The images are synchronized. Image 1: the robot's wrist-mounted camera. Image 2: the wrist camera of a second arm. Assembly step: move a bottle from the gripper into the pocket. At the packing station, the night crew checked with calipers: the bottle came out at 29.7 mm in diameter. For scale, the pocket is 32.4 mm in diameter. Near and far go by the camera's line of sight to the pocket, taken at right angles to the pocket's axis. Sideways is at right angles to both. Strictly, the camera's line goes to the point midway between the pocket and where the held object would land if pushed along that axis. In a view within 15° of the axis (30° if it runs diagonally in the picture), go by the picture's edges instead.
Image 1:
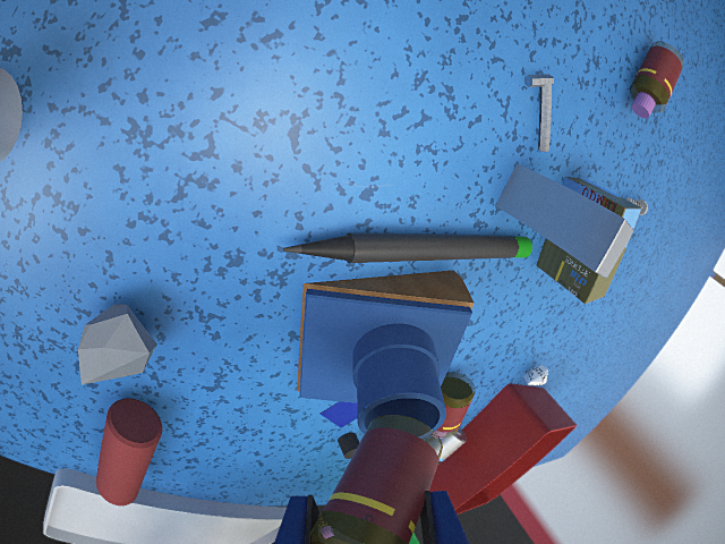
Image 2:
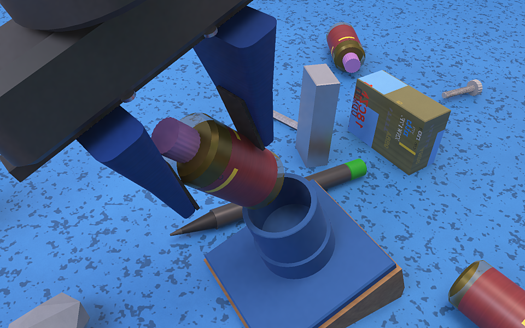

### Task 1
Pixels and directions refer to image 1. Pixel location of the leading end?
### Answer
[406, 435]
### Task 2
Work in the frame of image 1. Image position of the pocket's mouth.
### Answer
[402, 421]
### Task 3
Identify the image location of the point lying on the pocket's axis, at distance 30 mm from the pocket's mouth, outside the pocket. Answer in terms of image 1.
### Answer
[409, 483]
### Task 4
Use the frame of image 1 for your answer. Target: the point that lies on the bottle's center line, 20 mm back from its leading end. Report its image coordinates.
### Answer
[388, 478]
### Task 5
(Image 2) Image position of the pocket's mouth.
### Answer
[278, 203]
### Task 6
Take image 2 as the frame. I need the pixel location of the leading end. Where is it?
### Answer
[260, 180]
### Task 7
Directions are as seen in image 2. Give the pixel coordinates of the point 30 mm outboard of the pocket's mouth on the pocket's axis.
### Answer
[261, 167]
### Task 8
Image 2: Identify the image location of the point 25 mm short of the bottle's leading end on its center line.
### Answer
[228, 165]
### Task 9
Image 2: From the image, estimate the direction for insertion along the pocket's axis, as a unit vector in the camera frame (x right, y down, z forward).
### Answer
[0.27, 0.61, 0.75]
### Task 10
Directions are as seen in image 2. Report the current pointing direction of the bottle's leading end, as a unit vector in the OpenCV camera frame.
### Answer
[0.55, 0.29, 0.78]
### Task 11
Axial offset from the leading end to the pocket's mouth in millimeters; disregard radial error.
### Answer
12.9 mm
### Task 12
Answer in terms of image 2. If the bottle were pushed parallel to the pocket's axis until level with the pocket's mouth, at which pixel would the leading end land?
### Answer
[267, 195]
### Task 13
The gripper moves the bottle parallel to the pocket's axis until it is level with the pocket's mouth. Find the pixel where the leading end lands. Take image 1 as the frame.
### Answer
[403, 409]
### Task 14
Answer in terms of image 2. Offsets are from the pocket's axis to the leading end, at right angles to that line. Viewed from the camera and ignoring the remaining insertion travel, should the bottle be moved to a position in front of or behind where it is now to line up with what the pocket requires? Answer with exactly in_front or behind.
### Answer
in_front
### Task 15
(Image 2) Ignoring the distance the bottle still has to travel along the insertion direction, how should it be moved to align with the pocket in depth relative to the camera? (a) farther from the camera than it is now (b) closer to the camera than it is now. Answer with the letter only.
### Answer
b
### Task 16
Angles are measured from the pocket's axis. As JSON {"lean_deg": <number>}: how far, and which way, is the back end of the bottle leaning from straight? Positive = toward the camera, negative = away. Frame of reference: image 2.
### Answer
{"lean_deg": 9}
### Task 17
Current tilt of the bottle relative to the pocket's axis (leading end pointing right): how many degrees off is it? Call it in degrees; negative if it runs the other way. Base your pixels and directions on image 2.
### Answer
23
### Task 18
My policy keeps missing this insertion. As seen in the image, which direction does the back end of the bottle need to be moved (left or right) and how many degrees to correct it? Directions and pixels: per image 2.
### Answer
Right, 23 degrees
